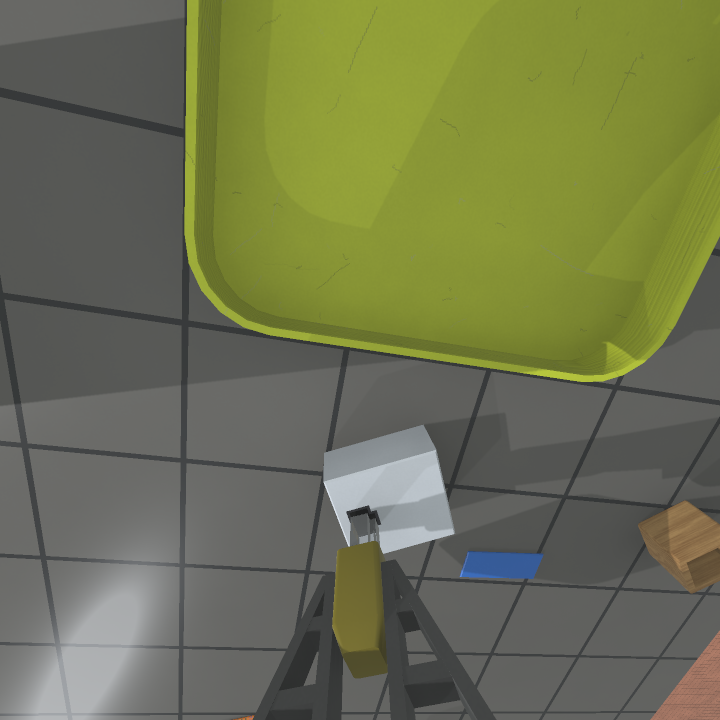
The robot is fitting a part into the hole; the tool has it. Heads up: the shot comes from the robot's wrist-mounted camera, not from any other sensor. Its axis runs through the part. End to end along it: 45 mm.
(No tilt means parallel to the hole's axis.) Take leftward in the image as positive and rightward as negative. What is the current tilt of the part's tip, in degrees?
-5°
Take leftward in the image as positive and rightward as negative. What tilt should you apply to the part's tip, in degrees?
5°
